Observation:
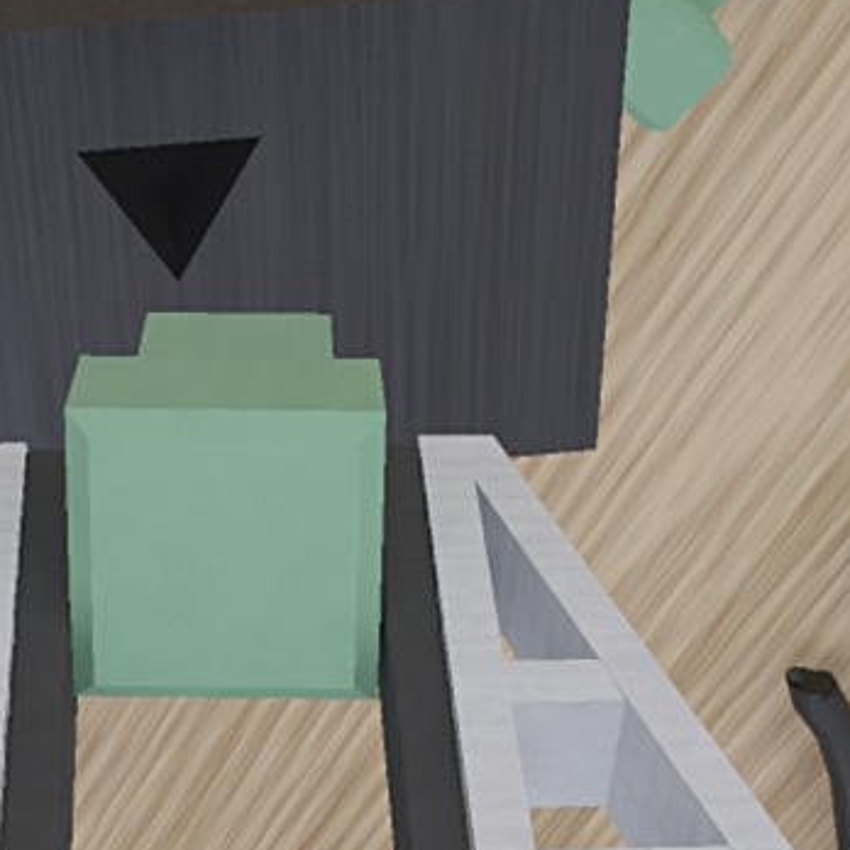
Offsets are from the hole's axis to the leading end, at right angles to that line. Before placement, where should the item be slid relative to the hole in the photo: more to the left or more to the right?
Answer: It should be slid more to the left.
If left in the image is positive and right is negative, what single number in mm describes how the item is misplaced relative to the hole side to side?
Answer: -1.9 mm
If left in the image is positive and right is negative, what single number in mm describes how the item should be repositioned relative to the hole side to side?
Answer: +1.9 mm
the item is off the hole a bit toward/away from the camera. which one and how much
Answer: toward, 1.3 mm
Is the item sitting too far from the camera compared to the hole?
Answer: No
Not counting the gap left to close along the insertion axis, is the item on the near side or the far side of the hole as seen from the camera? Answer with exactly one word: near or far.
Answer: near
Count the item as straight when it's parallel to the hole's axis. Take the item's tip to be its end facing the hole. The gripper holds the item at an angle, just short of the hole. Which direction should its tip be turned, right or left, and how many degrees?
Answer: Left, 5 degrees
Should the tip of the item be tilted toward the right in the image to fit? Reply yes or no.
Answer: no
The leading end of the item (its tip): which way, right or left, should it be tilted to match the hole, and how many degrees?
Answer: Left, 5°
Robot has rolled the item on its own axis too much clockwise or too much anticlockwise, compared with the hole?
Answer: clockwise
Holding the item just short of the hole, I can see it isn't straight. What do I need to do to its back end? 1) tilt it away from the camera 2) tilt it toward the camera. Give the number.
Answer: 1
